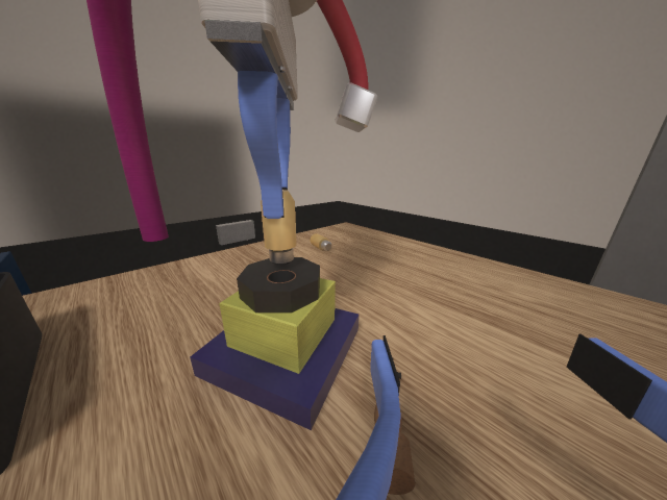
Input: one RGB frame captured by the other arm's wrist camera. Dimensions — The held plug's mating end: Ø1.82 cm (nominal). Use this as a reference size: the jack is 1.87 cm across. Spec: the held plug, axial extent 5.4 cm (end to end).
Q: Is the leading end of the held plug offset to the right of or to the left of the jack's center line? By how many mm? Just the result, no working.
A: Right, 1.1 mm

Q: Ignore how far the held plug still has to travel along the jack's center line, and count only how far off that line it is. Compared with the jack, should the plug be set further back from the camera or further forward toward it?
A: Further forward

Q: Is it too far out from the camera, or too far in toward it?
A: Too far out from the camera, 16.4 mm.

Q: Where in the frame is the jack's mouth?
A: [281, 276]

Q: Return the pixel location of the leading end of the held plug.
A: [282, 261]

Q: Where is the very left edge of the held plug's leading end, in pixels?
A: [273, 262]

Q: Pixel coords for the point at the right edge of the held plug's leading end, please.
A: [290, 261]

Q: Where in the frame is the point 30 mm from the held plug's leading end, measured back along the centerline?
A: [279, 224]

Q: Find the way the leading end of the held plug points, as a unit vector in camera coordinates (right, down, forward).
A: [-0.01, 0.93, 0.35]

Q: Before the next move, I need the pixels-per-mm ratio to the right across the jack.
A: 1.4

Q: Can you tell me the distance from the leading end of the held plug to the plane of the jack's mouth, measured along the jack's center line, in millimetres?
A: 4.1 mm

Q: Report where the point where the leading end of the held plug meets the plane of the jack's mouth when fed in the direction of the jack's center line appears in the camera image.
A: [282, 266]

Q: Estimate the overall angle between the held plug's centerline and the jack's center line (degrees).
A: 0°
